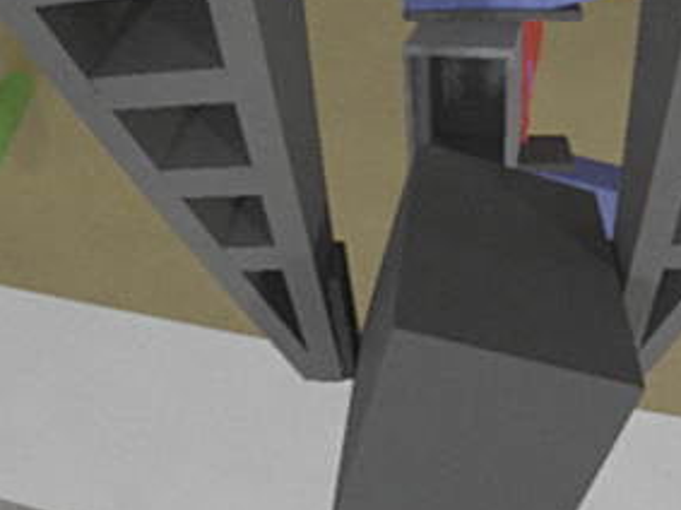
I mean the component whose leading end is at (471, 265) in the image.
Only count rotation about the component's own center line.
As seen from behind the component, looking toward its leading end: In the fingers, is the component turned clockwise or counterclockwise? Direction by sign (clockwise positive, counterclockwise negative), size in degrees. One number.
17.2
